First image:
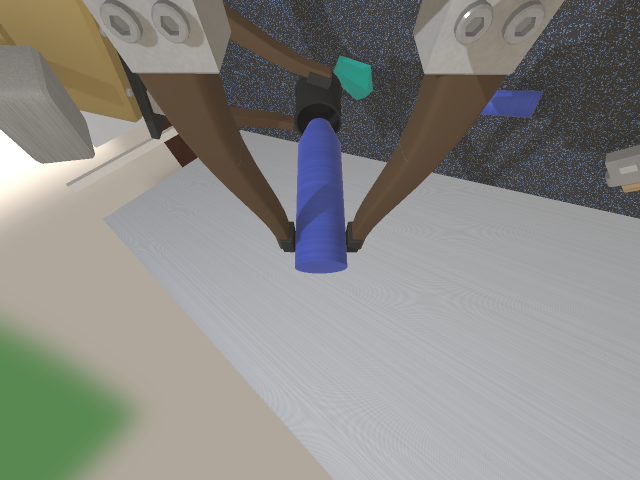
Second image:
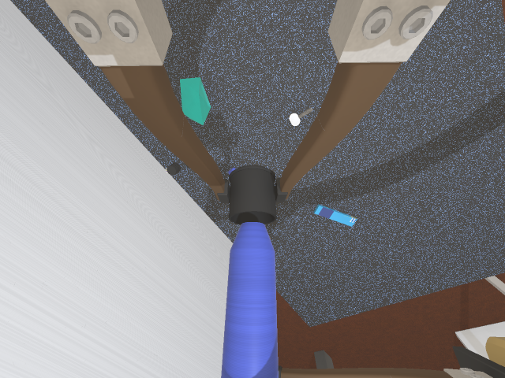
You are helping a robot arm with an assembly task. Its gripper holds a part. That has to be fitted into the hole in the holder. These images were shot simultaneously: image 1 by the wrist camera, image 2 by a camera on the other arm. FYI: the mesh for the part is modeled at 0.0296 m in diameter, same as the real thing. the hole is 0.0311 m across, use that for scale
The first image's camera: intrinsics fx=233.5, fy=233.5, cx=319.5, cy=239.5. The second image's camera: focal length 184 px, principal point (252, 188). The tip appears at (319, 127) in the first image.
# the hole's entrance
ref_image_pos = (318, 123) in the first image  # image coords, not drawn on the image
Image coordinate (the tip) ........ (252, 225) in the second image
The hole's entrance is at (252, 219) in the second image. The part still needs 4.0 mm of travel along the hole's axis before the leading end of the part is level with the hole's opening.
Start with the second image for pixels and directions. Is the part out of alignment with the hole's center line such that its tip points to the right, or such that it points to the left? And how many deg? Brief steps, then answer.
Tip at (252, 225)
50 mm back along its center line: (251, 309)
If it were straight, that would be at (254, 309)
The difference has a component of 3.0 px to the left
At about 1.71 px/mm, that's 3.0 / 1.71 = 1.8 mm
Its back end leans asin(1.8 / 50) = 2° that way, so its tip points to the right
Answer: 2° right

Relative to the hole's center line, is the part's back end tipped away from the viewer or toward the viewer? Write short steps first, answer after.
If it were straight, the part would be seen about 75° from end-on
It's seen about 76° from end-on
Its back end leans 76 - 75 = 1° away from the viewer, so its tip points toward the viewer
Answer: Away
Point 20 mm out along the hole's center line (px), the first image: (318, 144)
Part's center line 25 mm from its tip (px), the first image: (319, 155)
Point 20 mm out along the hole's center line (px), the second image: (253, 248)
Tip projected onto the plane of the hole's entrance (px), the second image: (252, 219)
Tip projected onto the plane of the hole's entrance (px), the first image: (319, 123)
